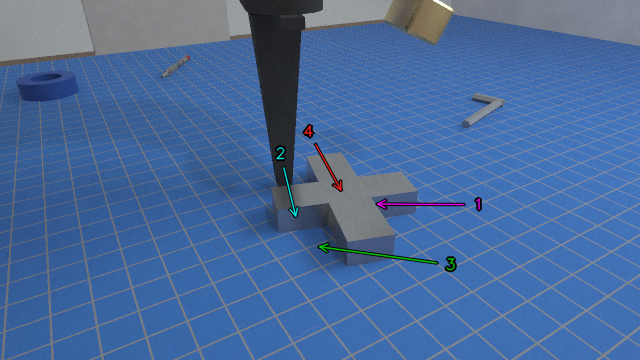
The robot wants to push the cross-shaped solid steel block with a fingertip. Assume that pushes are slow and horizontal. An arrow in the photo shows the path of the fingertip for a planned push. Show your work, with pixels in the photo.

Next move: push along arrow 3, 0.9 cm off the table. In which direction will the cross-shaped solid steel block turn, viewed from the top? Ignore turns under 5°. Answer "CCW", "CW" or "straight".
Center of mass: (343, 200)
Path: (436, 262) to (319, 246)
Looking along the push, its line passes 5.1 cm left of the center of mass.
Pushing on the left turns it clockwise.
Answer: CW
